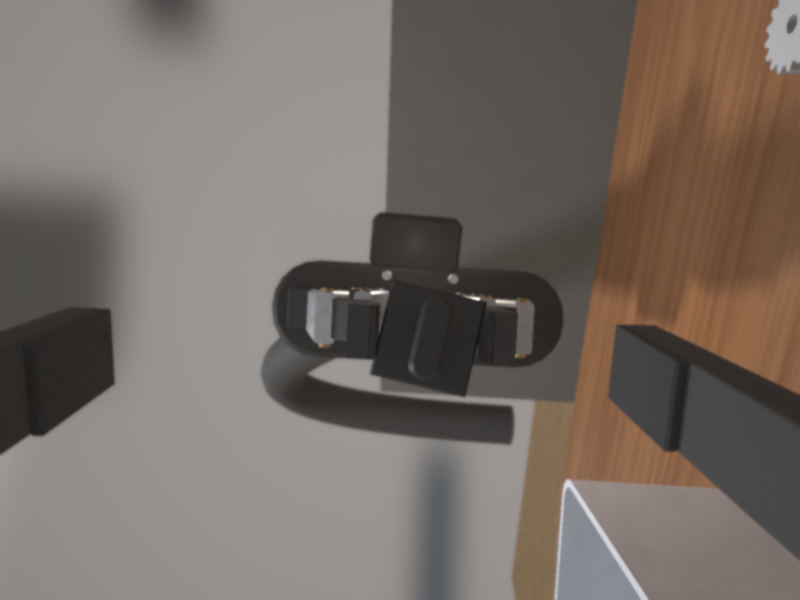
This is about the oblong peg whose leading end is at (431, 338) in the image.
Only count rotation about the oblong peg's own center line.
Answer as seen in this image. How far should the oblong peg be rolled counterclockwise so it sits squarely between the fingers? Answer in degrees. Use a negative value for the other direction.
10
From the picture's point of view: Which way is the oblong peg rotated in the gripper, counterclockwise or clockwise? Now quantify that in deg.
clockwise, 10 degrees
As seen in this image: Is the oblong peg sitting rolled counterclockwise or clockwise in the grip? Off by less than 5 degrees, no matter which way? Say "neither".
clockwise
